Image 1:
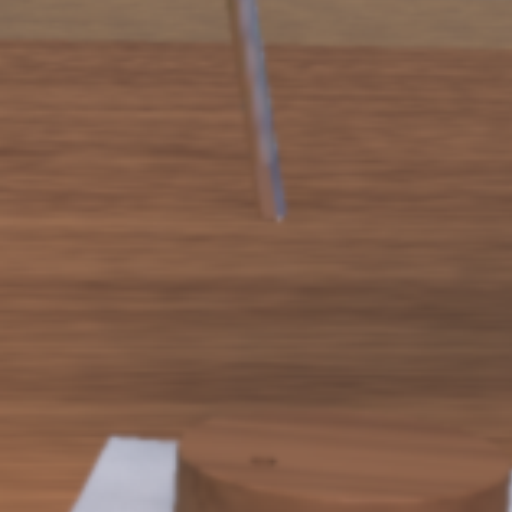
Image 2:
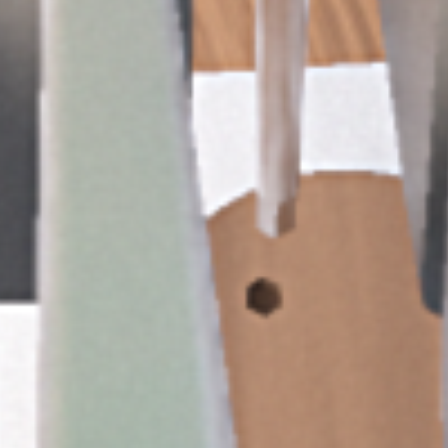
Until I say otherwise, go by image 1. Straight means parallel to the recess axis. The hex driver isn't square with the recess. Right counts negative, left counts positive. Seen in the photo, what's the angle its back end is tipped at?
11°
